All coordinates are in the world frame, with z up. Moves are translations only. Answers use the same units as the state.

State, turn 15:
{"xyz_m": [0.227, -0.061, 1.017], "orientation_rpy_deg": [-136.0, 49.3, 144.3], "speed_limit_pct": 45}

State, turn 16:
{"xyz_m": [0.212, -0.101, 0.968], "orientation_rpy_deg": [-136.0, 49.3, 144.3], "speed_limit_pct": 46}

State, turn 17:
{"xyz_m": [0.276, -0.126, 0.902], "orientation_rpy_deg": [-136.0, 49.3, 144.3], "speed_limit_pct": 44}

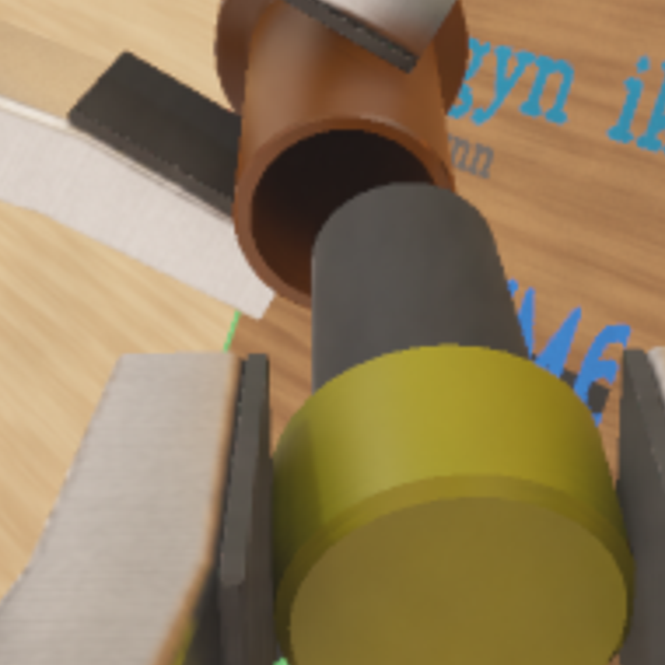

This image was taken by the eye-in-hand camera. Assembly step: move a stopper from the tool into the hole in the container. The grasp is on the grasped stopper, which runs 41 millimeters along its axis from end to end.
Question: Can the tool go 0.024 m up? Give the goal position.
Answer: [0.276, -0.126, 0.926]
